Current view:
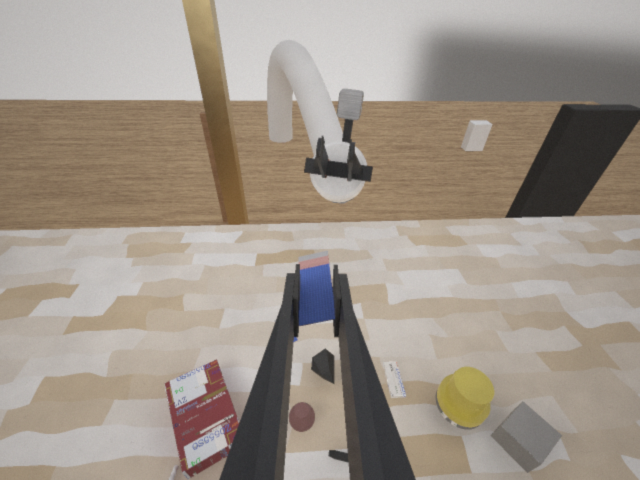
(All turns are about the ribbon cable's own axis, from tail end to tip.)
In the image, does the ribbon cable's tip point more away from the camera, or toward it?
away
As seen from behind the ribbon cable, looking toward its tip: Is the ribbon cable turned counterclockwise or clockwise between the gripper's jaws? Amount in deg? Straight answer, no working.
counterclockwise, 14.7 degrees
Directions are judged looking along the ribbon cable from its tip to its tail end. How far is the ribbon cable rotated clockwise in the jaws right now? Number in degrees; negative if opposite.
14.7
